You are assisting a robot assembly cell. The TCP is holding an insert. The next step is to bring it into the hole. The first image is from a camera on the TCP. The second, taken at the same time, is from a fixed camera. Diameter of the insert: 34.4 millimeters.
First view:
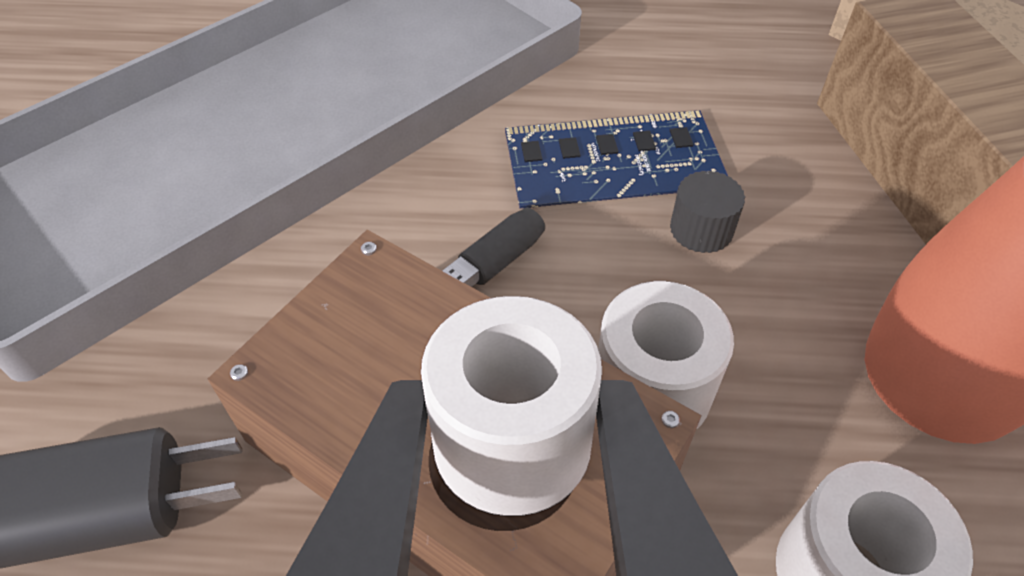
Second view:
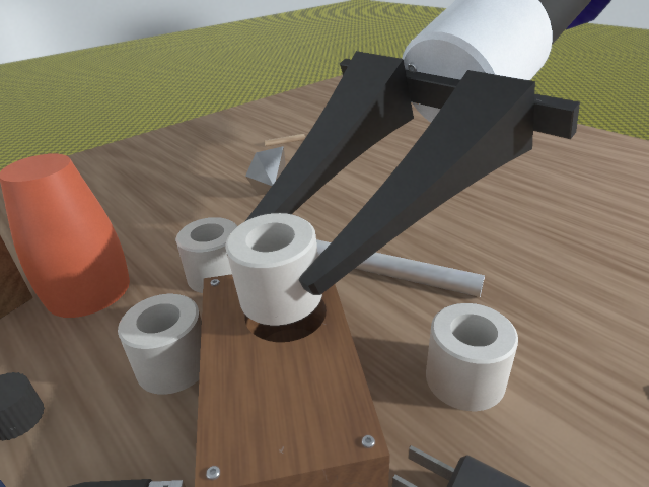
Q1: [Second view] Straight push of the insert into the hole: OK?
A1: No. Swing the insert's upper end 2.4° right and 2.0° away from the camera, pivoting on its lower end. Shift the insert 0.9 mm right and 1.7 mm toward the camera. Then guide it straight in.
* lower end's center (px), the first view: (512, 441)
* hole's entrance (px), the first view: (504, 457)
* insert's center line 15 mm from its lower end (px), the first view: (512, 404)
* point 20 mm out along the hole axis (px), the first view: (503, 414)
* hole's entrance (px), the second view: (285, 312)
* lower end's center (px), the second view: (281, 294)
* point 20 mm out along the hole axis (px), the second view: (281, 275)
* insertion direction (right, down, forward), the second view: [0.04, 0.82, 0.57]
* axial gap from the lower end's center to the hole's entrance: 8.5 mm
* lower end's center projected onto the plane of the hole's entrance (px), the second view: (283, 309)
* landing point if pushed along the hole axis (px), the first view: (512, 458)
